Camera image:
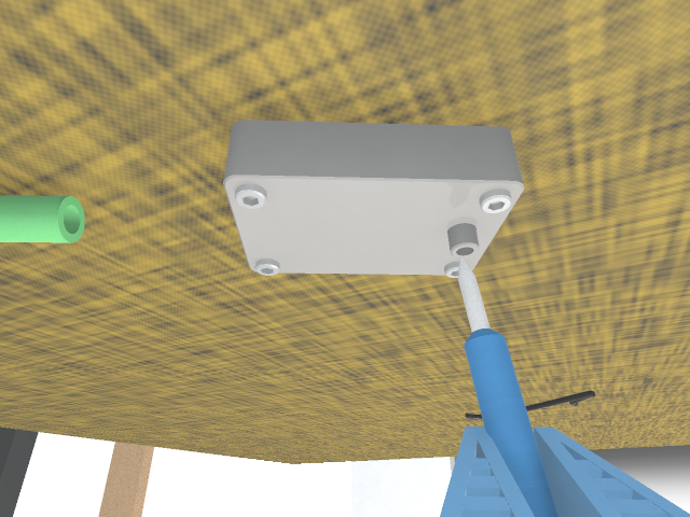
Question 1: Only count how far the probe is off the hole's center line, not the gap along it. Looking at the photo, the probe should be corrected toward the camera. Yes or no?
No
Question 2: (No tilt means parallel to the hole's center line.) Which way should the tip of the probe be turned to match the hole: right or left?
Right
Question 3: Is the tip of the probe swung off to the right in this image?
No.
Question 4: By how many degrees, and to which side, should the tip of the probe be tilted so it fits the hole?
6° to the right
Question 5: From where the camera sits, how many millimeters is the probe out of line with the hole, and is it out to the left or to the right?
1.1 mm, to the left
